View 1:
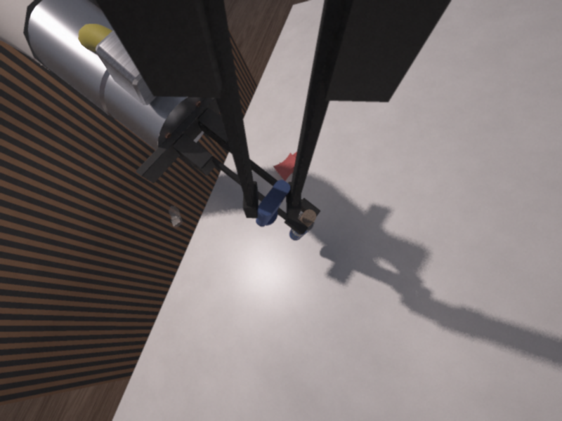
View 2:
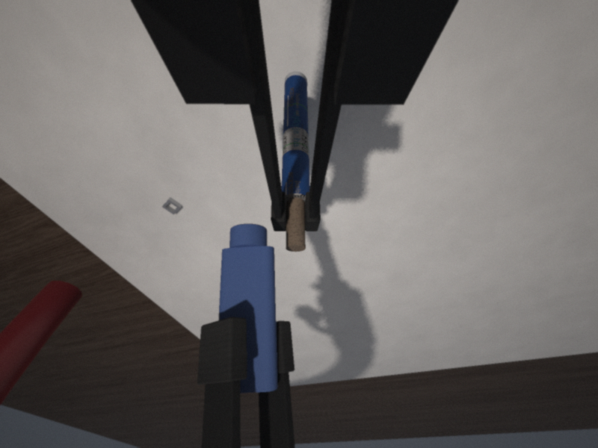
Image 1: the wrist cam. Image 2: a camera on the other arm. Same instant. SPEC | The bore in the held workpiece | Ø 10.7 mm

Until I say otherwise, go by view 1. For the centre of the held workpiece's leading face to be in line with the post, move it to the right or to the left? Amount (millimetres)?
Right, 32.4 mm
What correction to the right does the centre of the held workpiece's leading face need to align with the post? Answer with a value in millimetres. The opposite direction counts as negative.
+32.4
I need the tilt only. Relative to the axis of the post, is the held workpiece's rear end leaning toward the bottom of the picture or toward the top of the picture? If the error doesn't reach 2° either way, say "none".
none
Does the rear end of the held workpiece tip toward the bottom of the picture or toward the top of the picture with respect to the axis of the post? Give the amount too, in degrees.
Down, 1°
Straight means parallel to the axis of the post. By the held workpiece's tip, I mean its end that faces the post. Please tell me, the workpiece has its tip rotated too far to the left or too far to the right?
Too far to the left.
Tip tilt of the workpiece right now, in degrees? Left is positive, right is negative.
+6°
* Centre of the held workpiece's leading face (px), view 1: [266, 215]
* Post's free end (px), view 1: [309, 216]
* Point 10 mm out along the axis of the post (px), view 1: [311, 213]
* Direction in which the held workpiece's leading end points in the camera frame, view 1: [-0.13, 0.18, 0.97]
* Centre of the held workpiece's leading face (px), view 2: [248, 229]
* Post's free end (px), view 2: [295, 248]
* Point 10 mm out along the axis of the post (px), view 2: [295, 267]
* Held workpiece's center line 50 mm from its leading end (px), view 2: [247, 364]
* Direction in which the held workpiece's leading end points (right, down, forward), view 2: [-0.06, -0.94, 0.34]
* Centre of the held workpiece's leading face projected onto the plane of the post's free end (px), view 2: [249, 227]
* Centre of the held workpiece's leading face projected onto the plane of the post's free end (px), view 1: [266, 215]
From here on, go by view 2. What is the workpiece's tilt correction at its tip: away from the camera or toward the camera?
The tip needs 5° away from the camera.
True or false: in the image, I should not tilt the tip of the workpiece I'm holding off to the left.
True
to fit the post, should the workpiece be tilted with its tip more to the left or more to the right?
right
